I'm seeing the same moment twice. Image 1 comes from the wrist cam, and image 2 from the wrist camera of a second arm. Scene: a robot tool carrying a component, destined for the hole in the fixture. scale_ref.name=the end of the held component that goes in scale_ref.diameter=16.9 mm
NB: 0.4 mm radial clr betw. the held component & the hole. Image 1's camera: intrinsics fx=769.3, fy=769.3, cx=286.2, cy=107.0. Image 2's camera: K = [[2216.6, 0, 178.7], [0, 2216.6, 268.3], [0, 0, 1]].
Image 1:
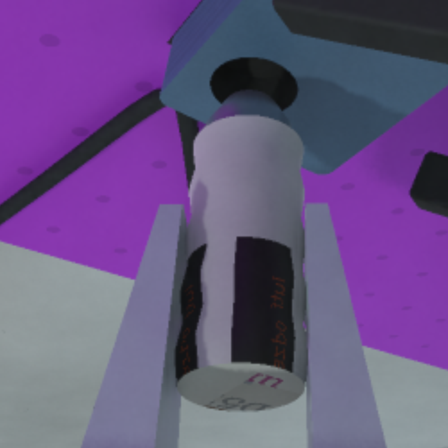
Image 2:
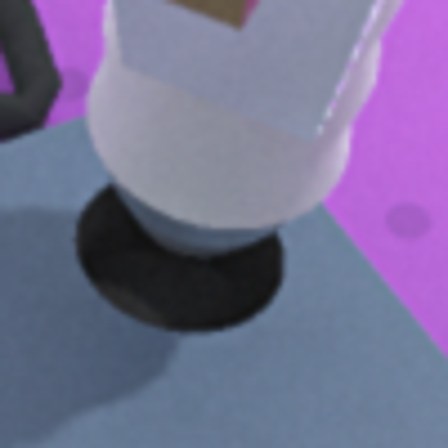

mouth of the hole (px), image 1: [253, 87]
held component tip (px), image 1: [249, 107]
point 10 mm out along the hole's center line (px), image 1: [249, 126]
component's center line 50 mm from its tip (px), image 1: [242, 353]
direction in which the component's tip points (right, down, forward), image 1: [-0.01, -0.75, 0.66]
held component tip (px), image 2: [196, 205]
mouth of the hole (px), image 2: [180, 249]
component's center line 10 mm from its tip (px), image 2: [217, 128]
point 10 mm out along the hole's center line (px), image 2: [202, 168]
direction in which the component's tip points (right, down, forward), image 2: [-0.16, 0.58, 0.80]
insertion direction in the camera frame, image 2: [-0.17, 0.63, 0.76]
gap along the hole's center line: 0.5 cm
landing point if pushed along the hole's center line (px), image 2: [184, 247]
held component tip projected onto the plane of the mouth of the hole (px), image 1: [252, 86]

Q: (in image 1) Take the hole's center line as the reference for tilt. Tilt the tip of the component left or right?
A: Right

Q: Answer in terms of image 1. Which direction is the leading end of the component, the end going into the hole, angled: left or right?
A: left

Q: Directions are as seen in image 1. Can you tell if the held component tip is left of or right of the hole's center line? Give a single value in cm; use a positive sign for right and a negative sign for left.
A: 0.0

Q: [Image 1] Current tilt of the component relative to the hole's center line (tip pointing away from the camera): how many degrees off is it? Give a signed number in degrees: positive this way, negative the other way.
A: 1

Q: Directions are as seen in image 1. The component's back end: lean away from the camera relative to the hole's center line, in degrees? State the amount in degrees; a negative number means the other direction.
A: -1
